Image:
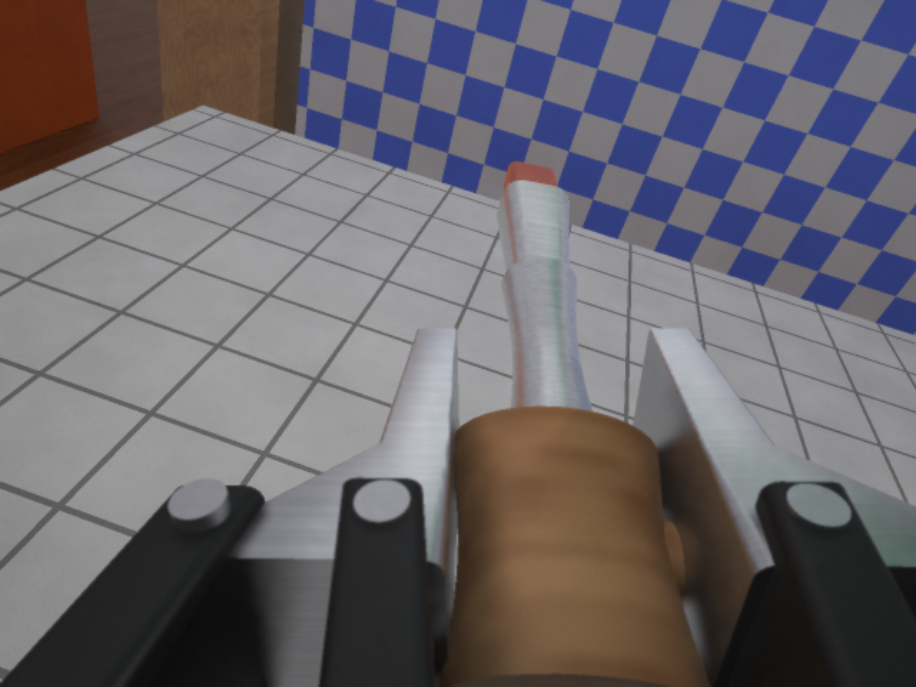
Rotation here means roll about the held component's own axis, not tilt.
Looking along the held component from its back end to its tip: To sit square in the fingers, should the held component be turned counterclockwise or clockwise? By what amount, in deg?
Counterclockwise, 12°
